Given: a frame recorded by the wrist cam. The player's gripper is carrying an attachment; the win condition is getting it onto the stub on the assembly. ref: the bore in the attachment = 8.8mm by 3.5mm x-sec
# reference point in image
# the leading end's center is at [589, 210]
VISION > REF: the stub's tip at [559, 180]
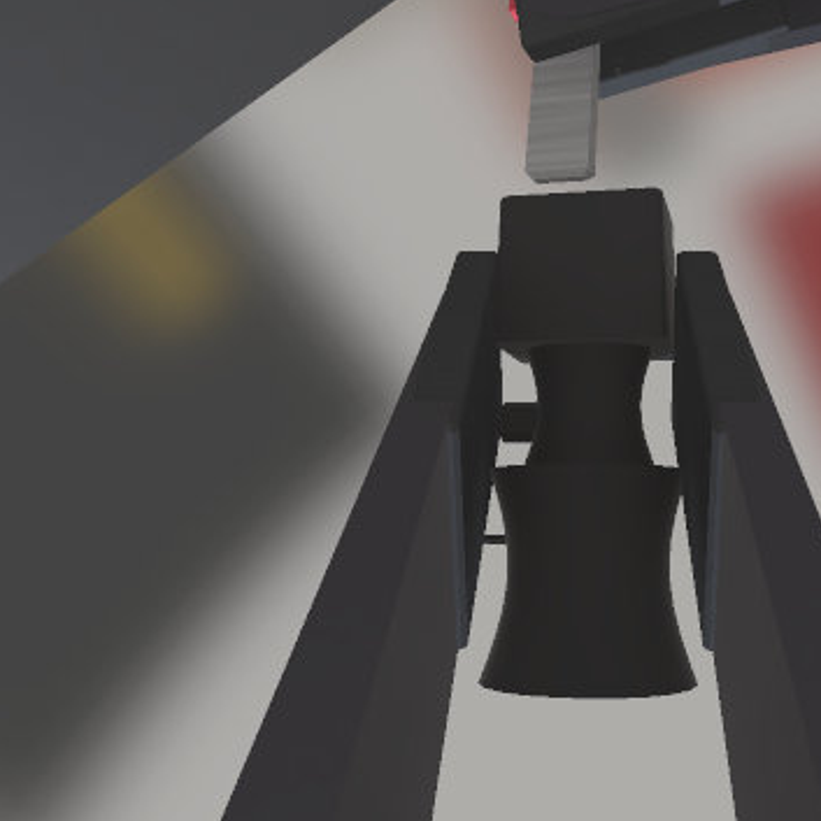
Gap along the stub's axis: 3.6 mm
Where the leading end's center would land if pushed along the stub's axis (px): [591, 184]
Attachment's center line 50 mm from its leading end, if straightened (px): [569, 673]

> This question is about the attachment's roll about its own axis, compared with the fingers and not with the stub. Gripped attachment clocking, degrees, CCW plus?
+10.4°

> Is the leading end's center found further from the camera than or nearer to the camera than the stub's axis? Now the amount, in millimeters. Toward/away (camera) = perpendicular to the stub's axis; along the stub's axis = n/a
Further, 0.9 mm

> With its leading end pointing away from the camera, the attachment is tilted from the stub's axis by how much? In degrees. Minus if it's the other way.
+0.3

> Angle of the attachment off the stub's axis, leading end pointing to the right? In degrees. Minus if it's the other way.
-2.2

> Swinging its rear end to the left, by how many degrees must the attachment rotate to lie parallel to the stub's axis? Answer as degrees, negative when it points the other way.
+2.2

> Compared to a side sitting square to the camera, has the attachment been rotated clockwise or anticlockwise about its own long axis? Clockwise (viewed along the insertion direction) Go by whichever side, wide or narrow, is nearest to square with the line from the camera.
Anticlockwise
